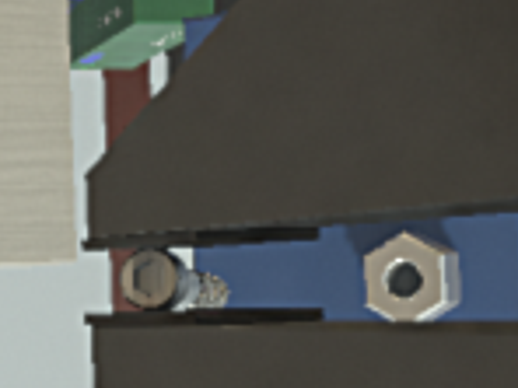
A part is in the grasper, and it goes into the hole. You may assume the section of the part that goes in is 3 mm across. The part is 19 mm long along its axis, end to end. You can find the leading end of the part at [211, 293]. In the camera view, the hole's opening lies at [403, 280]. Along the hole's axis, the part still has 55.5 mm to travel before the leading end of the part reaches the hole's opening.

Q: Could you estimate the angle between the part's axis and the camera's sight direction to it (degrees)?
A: 14°

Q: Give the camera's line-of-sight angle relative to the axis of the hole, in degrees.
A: 19°

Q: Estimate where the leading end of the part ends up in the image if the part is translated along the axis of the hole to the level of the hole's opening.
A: [425, 281]

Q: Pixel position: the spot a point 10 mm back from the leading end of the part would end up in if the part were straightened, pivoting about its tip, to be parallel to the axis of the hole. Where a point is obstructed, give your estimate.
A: [156, 296]

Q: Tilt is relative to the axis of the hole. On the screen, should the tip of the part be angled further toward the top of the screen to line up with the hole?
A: Yes

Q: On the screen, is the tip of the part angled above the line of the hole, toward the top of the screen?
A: No

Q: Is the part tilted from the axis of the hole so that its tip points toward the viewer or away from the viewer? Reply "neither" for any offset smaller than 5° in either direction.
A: Away

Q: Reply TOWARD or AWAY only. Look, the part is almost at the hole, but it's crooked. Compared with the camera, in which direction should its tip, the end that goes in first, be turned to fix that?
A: TOWARD

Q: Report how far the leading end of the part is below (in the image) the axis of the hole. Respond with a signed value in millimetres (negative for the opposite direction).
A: 0

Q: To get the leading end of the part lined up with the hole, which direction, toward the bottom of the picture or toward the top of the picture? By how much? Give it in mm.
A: 0 mm

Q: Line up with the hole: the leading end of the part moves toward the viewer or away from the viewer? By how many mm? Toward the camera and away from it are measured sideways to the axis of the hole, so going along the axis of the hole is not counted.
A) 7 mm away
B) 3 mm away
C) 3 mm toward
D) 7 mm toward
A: B

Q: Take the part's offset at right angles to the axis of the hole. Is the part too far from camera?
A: No

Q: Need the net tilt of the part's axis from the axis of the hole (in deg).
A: 13°

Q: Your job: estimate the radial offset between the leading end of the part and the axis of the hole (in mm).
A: 3 mm
